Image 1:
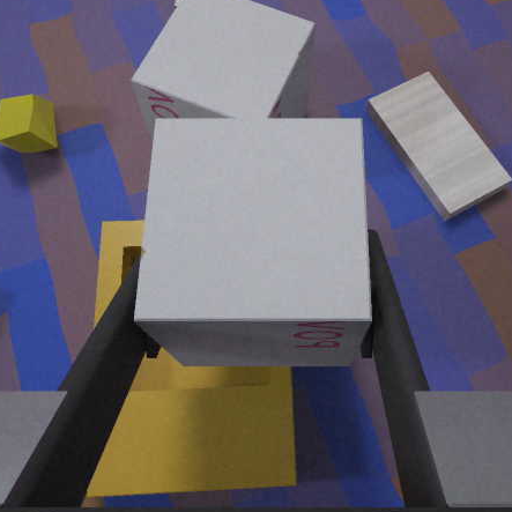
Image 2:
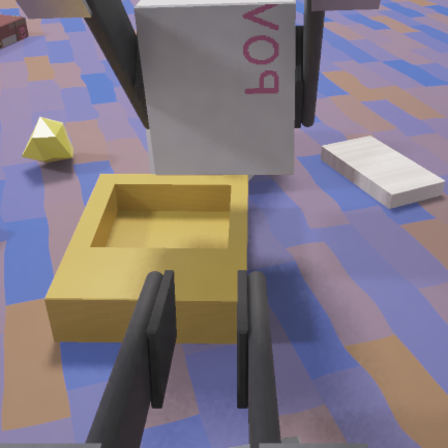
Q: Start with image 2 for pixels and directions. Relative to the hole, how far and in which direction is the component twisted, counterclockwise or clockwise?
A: It's twisted 3° clockwise.

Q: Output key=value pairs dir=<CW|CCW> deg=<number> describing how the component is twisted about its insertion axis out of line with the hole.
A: dir=CW deg=3

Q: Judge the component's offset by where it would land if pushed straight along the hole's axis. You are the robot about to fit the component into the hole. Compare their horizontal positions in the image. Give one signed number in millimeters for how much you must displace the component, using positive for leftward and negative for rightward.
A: +22.7 mm

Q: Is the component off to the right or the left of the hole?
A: It's off to the right.

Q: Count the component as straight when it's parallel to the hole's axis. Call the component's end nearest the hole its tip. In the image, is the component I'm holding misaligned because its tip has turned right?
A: Yes

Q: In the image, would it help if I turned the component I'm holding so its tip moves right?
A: No

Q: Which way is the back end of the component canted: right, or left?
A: It's canted left.

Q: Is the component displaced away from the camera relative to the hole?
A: No

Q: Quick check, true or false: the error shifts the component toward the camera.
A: True

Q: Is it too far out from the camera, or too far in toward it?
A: Too far in toward the camera, 2.3 mm.
